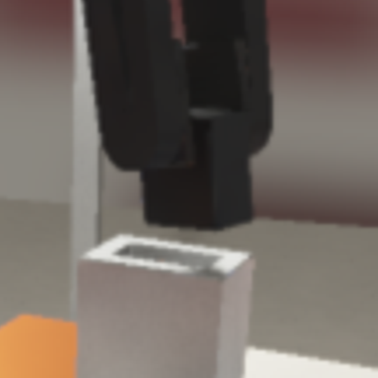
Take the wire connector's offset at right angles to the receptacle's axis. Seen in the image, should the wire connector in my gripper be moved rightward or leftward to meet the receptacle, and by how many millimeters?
Leftward, 4.3 mm
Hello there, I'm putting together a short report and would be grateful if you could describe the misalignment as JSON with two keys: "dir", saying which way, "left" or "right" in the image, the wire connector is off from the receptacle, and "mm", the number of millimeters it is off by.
{"dir": "right", "mm": 4.3}
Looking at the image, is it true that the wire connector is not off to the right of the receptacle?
No
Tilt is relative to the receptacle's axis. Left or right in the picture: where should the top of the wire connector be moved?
Right
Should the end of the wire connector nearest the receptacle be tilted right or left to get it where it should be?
left
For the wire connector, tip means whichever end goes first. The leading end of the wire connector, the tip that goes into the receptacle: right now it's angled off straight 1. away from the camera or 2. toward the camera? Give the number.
2
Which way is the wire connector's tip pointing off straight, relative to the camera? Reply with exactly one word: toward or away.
toward
